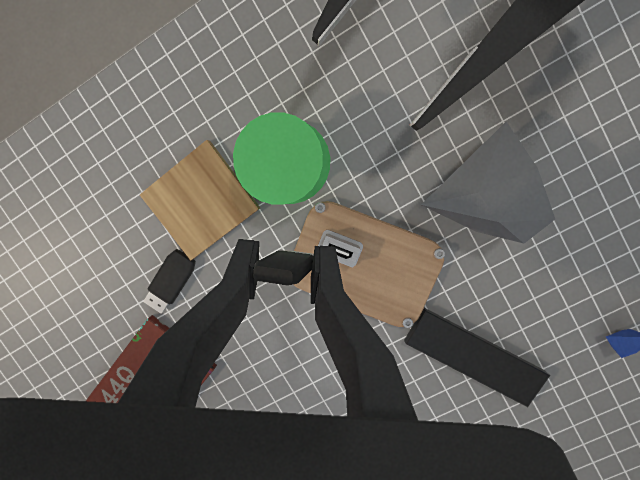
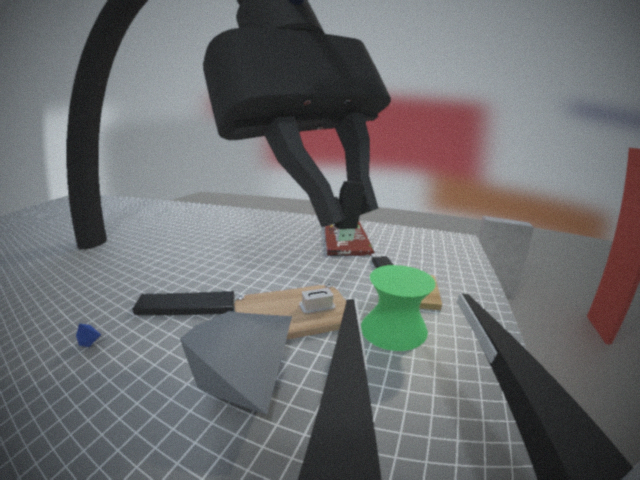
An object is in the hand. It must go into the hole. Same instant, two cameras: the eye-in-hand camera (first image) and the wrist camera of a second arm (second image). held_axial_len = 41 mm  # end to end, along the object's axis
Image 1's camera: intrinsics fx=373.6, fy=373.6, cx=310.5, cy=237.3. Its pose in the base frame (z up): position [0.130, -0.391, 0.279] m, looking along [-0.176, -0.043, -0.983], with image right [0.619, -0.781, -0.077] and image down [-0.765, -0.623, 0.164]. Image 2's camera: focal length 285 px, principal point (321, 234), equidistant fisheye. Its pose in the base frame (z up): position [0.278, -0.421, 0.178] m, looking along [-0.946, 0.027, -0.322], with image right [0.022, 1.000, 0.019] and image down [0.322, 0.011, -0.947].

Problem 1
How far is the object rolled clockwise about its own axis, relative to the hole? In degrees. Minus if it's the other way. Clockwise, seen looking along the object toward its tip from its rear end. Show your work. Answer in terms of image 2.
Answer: Across its tip, its midline runs from (336, 240) to (351, 239)
Matched to the hole, that would run from (334, 239) to (352, 240)
So it's rolled about 15° counterclockwise
=> -15

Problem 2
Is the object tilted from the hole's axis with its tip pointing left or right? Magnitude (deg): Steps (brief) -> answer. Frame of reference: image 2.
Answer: Tip at (343, 239)
30 mm back along its center line: (350, 198)
If it were straight, that would be at (345, 198)
The difference has a component of 5.4 px right
At about 1.47 px/mm, that's 5.4 / 1.47 = 3.7 mm
Its rear end leans asin(3.7 / 30) = 7° that way, so its tip points left
=> 7 degrees left

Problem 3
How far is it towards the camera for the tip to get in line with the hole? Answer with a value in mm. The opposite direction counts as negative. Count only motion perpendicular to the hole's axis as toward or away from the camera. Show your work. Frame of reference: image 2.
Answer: Tip at (343, 239), hole at (317, 293)
Gap along the axis ≈ 39.5 mm
Pushed straight in, it lands at (341, 288)
Its miss has a component of 5.6 px away from the camera
Scale that way ≈ 0.67 px/mm
Offset = 5.6 / 0.67 = 8.4 mm
=> 8.4

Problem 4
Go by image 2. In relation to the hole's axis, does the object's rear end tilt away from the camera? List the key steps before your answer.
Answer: If it were straight, the object would be seen about 70° from end-on
It's seen about 74° from end-on
Its rear end leans 74 - 70 = 4° away from the camera, so its tip points towards the camera
=> yes

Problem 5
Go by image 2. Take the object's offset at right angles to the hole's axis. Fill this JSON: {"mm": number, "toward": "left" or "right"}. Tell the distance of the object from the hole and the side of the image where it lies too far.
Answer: {"mm": 17.6, "toward": "right"}

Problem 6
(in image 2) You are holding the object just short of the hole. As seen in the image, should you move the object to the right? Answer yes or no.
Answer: No
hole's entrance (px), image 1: (339, 251)
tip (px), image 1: (299, 256)
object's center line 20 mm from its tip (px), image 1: (288, 264)
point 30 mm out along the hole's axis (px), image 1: (339, 264)
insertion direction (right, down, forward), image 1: [0.08, -0.16, 0.98]
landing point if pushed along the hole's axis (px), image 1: (306, 241)

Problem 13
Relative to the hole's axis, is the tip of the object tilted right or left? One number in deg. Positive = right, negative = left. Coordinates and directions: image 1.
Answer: 7

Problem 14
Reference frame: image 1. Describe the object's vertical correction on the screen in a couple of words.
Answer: Move it down

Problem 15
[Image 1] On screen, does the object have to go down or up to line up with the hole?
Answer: Down
